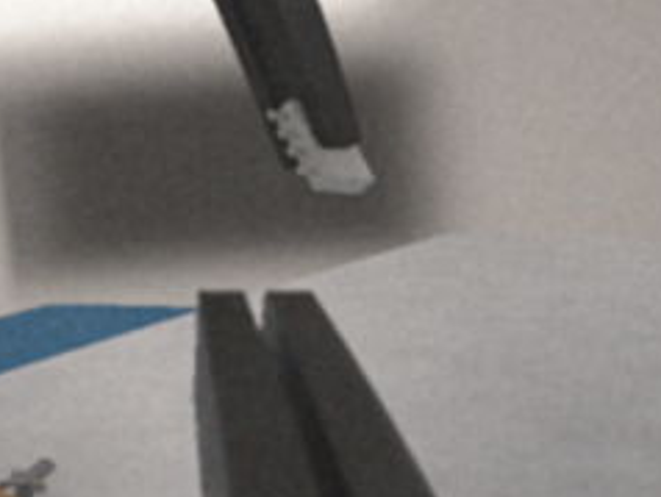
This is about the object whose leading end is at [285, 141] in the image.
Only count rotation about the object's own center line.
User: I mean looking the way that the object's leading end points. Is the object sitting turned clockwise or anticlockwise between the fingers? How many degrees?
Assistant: 14° clockwise

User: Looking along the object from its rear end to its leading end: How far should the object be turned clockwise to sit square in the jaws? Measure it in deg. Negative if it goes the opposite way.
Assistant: -14

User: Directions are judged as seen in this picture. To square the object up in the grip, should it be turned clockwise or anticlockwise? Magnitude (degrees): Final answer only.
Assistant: 14° clockwise

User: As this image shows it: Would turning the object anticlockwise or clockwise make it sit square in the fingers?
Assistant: Clockwise
